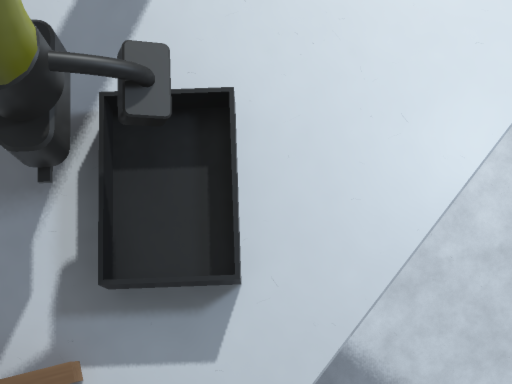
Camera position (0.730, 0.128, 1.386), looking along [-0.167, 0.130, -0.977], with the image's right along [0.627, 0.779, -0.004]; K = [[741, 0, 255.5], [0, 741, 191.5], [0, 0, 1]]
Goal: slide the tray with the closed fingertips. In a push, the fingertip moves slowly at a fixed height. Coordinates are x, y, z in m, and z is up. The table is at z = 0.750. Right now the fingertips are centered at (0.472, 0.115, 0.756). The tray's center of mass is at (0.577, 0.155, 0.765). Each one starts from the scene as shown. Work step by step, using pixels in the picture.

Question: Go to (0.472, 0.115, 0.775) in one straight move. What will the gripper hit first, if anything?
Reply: Path of the gripper's tip: (65, 130) to (59, 123)
Height above the table: 0.006 m to 0.025 m
Nothing is in the way.
Answer: Nothing

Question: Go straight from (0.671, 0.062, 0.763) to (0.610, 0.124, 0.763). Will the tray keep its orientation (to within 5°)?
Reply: Center of mass: (171, 190)
Path: (151, 346) to (166, 242)
Looking along the push, its line passes 0.002 m right of the center of mass.
That leaves almost no lever to turn it.
Answer: Yes.

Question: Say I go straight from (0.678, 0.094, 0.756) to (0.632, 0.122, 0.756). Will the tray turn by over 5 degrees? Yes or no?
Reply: Center of mass: (171, 190)
Path: (188, 329) to (182, 264)
Looking along the push, its line passes 0.001 m right of the center of mass.
That leaves almost no lever to turn it.
Answer: No
